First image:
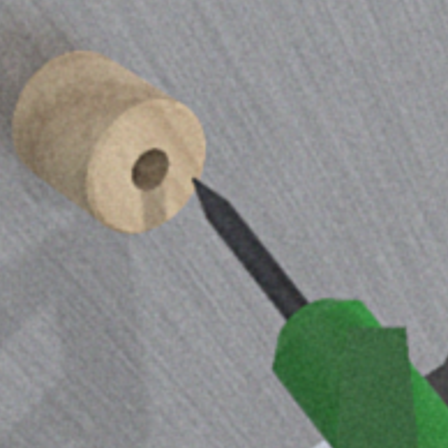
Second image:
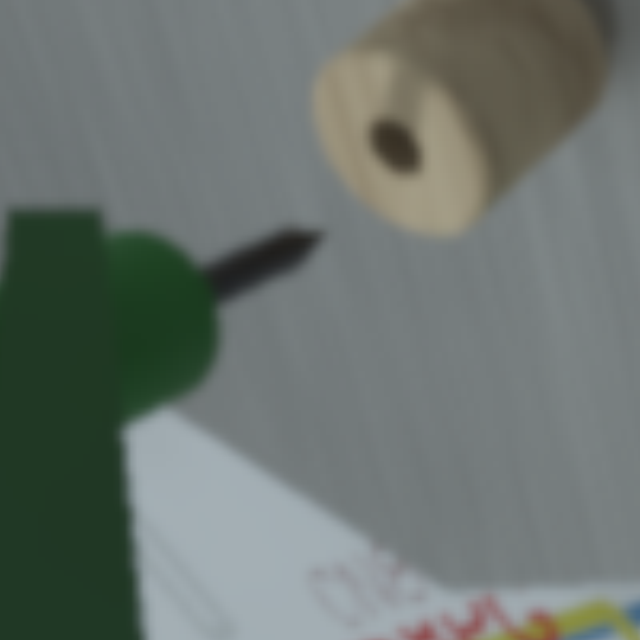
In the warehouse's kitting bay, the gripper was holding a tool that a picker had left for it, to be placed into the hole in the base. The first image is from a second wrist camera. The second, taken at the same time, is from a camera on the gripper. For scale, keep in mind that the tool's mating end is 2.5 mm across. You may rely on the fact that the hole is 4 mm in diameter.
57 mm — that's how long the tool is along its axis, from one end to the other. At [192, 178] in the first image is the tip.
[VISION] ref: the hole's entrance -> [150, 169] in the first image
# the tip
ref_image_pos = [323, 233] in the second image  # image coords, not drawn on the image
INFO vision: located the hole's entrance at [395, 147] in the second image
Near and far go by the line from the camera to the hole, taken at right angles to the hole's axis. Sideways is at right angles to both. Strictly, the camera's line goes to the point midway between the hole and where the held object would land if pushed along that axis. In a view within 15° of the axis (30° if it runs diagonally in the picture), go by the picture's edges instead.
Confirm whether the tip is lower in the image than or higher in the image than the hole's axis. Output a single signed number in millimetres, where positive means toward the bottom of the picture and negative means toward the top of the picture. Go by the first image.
-1

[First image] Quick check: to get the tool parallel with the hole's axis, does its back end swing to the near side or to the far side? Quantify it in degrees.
Near side, 17.6°

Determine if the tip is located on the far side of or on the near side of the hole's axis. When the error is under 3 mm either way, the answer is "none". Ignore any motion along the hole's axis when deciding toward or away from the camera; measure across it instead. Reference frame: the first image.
none

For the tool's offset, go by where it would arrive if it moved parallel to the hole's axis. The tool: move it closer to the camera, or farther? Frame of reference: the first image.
Farther

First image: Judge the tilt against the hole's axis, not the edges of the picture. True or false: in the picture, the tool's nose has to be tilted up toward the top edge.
False

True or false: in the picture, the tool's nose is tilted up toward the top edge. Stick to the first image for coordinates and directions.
True
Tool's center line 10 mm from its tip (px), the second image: [228, 277]
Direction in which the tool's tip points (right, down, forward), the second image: [0.60, -0.29, 0.75]
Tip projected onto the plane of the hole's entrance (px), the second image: [391, 173]
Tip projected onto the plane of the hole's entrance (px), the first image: [147, 148]
